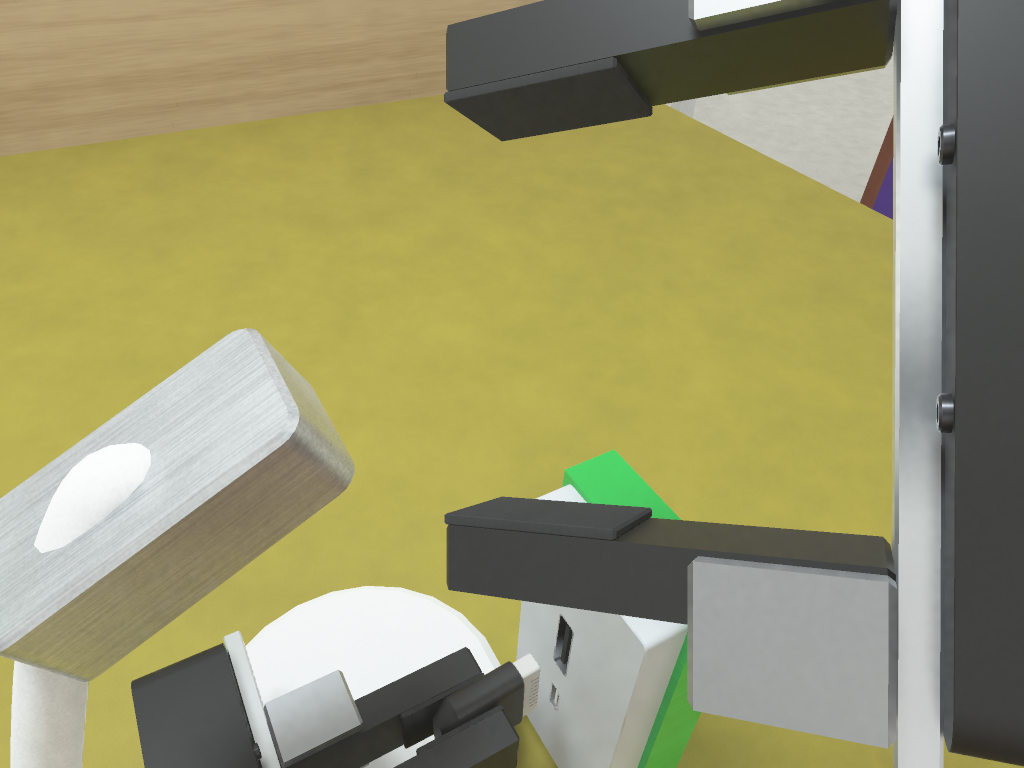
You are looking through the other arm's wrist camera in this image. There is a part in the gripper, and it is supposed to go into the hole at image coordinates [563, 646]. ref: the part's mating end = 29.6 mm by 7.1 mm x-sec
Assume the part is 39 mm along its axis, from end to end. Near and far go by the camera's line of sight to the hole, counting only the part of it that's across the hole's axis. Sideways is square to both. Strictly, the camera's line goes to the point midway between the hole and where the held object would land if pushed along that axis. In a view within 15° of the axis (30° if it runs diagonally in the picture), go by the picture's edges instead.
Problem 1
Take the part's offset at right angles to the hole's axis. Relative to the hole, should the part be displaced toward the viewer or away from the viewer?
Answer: Toward the viewer

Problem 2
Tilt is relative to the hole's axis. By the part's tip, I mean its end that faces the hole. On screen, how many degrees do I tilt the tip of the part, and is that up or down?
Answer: 2°, down

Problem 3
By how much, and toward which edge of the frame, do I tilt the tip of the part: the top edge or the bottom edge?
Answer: 2° toward the bottom edge

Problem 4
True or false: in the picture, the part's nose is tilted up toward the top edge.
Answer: True

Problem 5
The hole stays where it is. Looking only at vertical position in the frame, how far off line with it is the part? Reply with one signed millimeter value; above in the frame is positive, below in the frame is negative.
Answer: -5.7 mm

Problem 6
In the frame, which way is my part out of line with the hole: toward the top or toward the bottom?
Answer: bottom

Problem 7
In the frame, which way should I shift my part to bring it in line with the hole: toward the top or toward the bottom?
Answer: top
